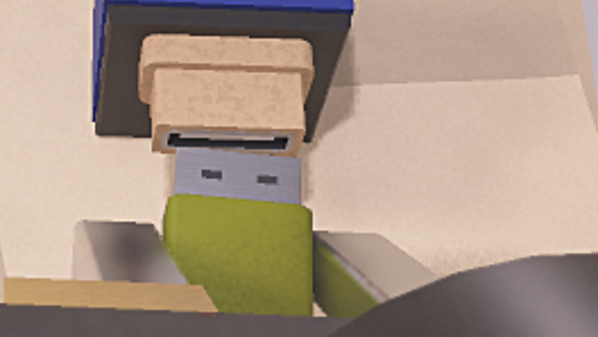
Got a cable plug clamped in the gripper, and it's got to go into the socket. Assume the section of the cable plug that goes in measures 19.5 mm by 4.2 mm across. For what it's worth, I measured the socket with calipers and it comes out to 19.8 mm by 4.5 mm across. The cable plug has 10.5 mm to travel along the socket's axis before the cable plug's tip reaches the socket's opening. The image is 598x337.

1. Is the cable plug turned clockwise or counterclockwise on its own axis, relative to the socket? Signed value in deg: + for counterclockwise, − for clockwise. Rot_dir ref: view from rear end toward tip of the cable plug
-2
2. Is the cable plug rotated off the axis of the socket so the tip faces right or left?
right
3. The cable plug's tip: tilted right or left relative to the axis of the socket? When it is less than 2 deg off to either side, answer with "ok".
right
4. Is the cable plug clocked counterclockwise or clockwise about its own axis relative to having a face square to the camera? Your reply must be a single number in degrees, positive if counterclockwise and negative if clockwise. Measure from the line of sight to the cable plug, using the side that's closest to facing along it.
-9
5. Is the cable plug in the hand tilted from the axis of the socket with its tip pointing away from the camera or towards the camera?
away
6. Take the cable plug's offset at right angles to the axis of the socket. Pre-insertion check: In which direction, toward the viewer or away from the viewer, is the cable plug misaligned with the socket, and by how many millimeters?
Toward the viewer, 12.5 mm
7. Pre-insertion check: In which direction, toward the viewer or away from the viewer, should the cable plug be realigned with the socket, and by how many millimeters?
Away from the viewer, 12.5 mm
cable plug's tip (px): (237, 158)
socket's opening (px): (227, 141)
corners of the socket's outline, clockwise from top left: (169, 132), (289, 136), (285, 150), (166, 146)
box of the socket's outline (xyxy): [166, 132, 289, 150]
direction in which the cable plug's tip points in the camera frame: [0.04, -0.86, 0.51]
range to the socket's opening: 26.1 cm
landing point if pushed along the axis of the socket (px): (235, 100)
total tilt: 4 deg
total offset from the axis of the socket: 12.6 mm
